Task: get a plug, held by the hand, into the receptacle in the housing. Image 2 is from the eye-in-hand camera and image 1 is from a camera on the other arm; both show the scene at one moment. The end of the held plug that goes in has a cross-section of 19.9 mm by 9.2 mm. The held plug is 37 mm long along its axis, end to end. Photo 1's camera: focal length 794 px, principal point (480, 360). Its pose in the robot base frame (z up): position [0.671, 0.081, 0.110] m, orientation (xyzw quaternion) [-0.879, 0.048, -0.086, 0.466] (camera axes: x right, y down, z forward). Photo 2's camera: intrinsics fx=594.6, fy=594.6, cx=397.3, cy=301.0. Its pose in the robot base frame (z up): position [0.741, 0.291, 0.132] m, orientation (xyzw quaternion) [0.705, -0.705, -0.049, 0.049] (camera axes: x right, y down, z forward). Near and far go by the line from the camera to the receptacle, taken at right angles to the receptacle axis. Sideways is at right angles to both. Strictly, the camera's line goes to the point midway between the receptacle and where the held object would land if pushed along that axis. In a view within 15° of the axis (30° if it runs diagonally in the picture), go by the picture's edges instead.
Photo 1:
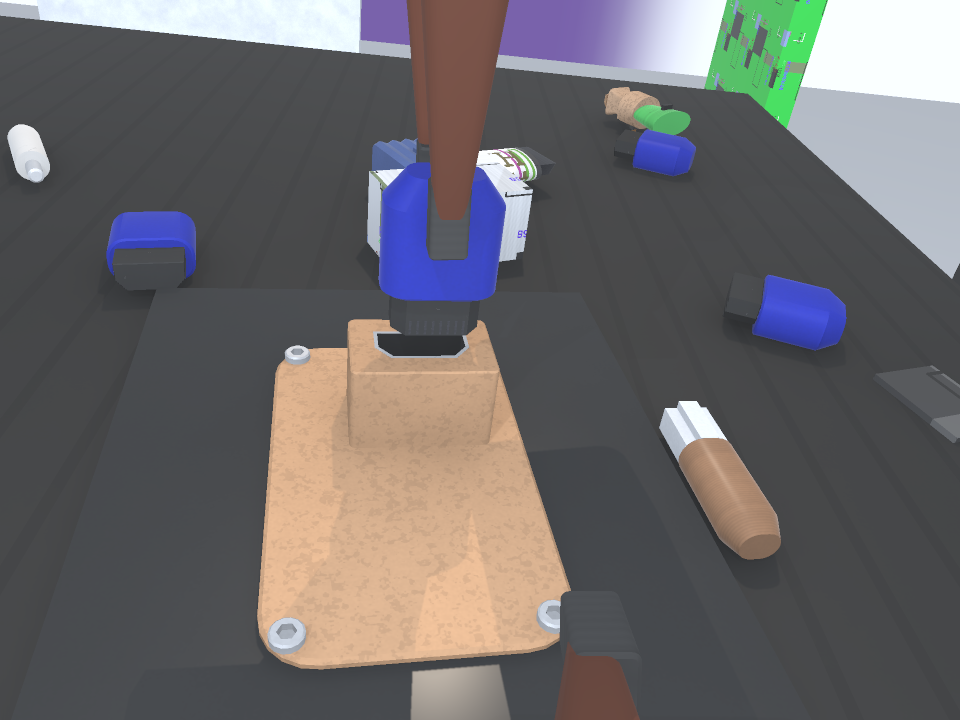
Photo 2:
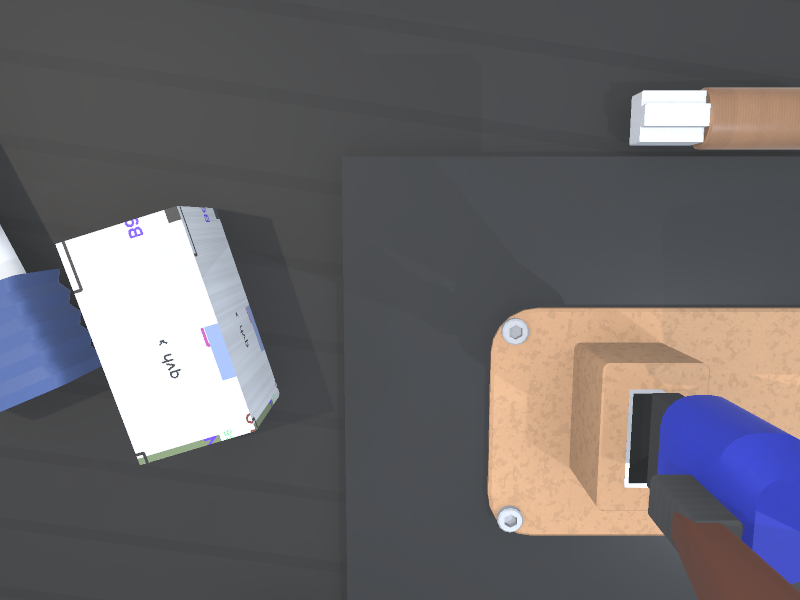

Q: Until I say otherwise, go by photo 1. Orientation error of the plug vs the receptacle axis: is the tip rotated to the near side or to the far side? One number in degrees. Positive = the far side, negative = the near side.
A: 0
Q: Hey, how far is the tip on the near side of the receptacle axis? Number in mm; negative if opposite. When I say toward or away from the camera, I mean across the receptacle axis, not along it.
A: 0.8
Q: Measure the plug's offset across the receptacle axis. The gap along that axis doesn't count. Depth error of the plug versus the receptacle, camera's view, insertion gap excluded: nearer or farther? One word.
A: nearer
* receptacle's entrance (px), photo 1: (421, 344)
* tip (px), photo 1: (433, 325)
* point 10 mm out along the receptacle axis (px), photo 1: (424, 307)
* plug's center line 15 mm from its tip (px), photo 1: (438, 266)
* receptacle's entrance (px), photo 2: (653, 439)
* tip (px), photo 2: (671, 439)
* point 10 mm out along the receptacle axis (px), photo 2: (674, 457)
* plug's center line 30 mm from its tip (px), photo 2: (758, 510)
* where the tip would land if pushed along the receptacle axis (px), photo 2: (658, 429)
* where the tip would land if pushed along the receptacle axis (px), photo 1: (431, 347)
